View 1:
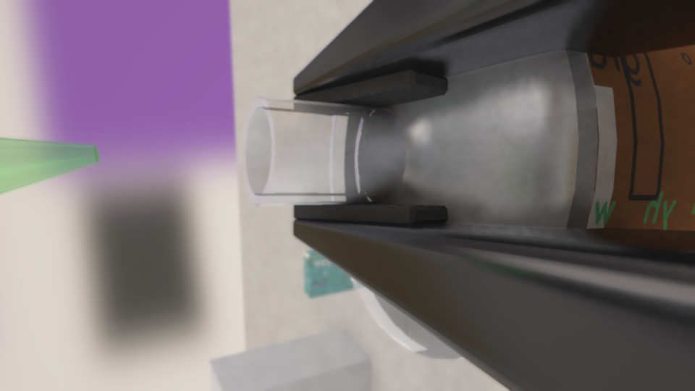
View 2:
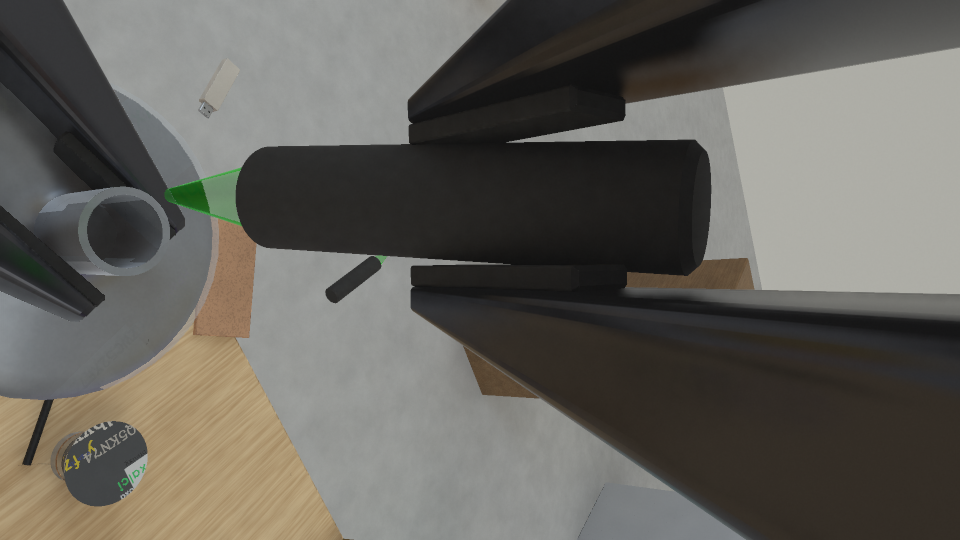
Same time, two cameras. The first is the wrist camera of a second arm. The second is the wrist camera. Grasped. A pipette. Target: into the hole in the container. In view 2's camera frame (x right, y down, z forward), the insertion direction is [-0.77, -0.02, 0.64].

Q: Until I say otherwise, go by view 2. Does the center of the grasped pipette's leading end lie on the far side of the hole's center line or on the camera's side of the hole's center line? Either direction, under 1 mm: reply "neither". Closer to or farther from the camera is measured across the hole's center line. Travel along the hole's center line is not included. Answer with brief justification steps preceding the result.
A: View 2: tip at (170, 195), hole at (126, 231)
View 1: tip at (96, 154), hole at (257, 151)
Let g be the gap along the axis, d the offset away from view 2's camera, and s the offset downward in view 2
s ≈ -4.9 mm
In view 2 it looks 5.8 mm out along the axis: 0.4 g + 0.92 d + 0.04 s = 5.8
In view 1 it looks 17.1 mm out along the axis: 0.96 g + 0.14 d + 0.25 s = 17.1
Solving: g = 19.4 mm, d = -1.9 mm
Answer: camera's side

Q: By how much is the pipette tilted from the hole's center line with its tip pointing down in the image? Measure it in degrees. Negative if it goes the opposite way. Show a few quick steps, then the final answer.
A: Tip at (170, 195)
50 mm back along its center line: (492, 203)
If it were straight, that would be at (424, 167)
The difference has a component of 39.6 px down in the image
At about 9.89 px/mm, that's 39.6 / 9.89 = 4.0 mm
Its tail end leans asin(4.0 / 50) = 5° that way, so its tip points up in the image
Answer: -5

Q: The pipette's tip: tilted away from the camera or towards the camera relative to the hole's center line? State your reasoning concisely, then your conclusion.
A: If it were straight, the pipette would be seen about 27° from end-on
It's seen about 40° from end-on
Its tail end leans 40 - 27 = 13° away from the camera, so its tip points towards the camera
Answer: towards

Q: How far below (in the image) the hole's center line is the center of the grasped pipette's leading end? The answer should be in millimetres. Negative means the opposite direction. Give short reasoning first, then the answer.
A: Tip at (170, 195), hole at (126, 231)
Gap along the axis ≈ 19.4 mm
Pushed straight in, it lands at (110, 201)
Its miss has a component of 31.1 px up in the image
Scale that way ≈ 6.33 px/mm
Offset = 31.1 / 6.33 = 4.9 mm
Answer: -4.9
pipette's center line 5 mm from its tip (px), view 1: (44, 159)
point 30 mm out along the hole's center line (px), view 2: (225, 227)
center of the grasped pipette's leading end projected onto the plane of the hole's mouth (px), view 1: (269, 159)
